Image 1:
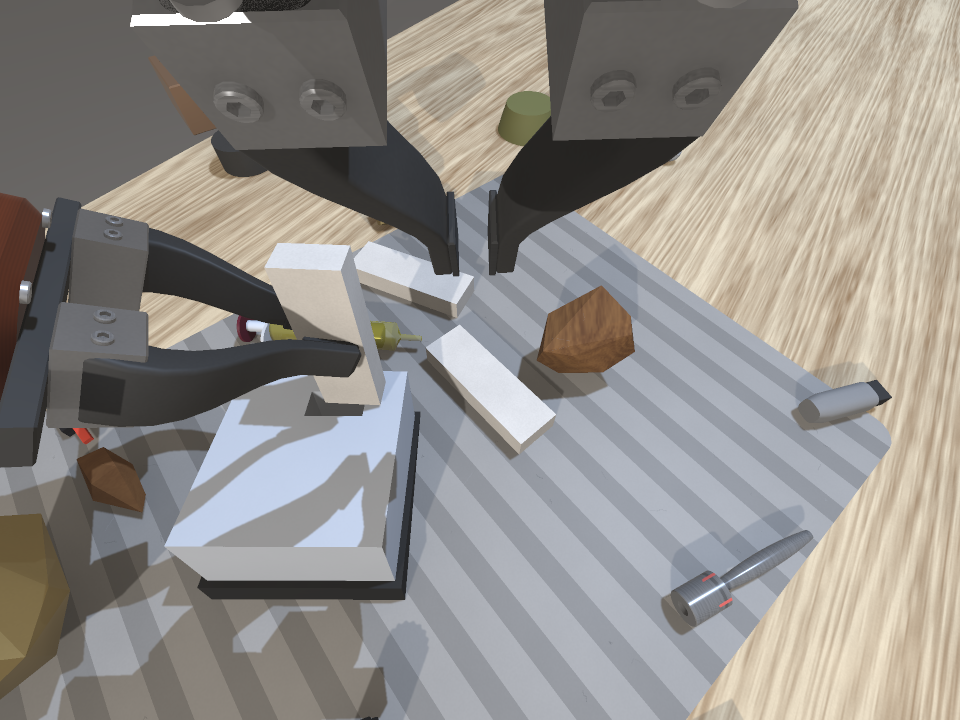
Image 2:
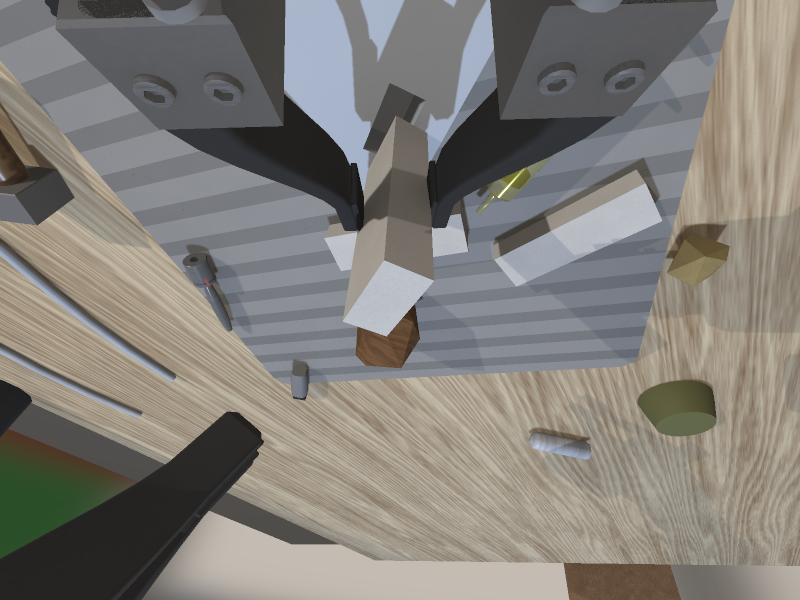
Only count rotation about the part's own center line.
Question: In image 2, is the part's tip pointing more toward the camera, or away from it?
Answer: Away

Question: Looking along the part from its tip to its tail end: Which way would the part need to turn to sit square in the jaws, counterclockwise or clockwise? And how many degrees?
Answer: 29° clockwise

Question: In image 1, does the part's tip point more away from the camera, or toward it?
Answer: Away
